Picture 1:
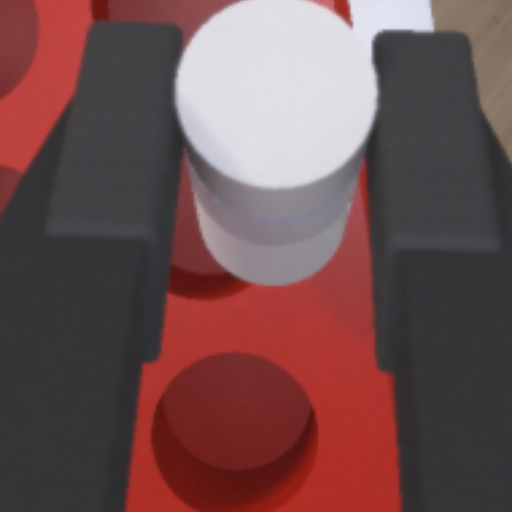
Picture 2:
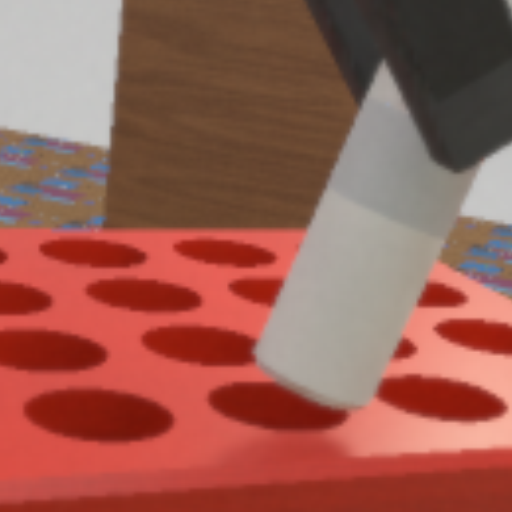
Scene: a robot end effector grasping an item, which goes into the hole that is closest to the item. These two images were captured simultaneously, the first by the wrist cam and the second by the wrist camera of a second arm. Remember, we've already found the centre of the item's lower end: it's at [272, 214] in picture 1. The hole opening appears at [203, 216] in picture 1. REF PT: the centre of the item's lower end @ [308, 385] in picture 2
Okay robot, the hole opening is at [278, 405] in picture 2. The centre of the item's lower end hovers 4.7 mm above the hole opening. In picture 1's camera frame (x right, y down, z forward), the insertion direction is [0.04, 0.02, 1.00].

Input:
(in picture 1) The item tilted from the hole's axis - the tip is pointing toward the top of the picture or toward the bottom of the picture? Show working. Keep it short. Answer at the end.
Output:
Tip at [272, 214]
30 mm back along its center line: [275, 126]
If it were straight, that would be at [276, 256]
The difference has a component of 128.7 px toward the top of the picture
At about 14.17 px/mm, that's 128.7 / 14.17 = 9.1 mm
Its back end leans asin(9.1 / 30) = 18° that way, so its tip points toward the bottom of the picture
=> Down
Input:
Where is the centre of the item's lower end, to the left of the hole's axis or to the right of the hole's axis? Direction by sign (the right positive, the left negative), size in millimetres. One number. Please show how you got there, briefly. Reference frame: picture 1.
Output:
Tip at [272, 214], hole at [203, 216]
Gap along the axis ≈ 4.7 mm
Pushed straight in, it lands at [271, 209]
Its miss has a component of 68.4 px to the right
Scale that way ≈ 10.77 px/mm
Offset = 68.4 / 10.77 = 6.4 mm
=> 6.4
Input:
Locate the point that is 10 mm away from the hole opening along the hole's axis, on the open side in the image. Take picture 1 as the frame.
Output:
[199, 228]
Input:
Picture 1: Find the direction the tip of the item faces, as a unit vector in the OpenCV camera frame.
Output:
[0.04, 0.32, 0.95]
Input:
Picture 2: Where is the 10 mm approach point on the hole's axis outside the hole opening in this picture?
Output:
[289, 317]
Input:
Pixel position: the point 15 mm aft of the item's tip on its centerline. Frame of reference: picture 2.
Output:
[368, 253]
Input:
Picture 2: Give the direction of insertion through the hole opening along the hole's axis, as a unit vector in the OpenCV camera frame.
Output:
[-0.11, 0.94, 0.33]
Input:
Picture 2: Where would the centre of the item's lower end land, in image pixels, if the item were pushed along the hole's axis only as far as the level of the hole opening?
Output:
[303, 427]
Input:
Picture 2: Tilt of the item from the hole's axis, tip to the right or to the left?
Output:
Left
